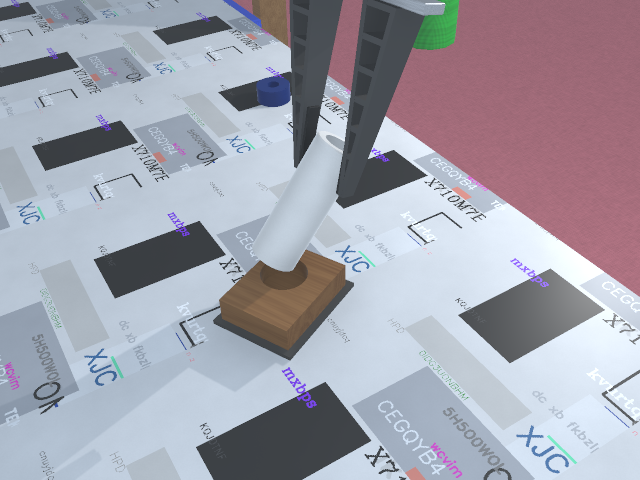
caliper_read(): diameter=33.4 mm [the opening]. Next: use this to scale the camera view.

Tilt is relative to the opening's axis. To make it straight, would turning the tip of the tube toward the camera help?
No
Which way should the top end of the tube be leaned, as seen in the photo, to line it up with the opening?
Left
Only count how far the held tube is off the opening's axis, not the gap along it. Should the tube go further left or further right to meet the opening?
right
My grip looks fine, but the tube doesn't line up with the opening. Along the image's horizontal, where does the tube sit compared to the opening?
To the left of it.
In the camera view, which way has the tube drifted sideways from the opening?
To the left
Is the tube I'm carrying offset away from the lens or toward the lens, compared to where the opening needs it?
It's offset away from the lens.
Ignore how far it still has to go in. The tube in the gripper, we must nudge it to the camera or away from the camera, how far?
To the camera, 7 mm.
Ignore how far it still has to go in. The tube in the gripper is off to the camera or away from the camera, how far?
Away from the camera, 7 mm.
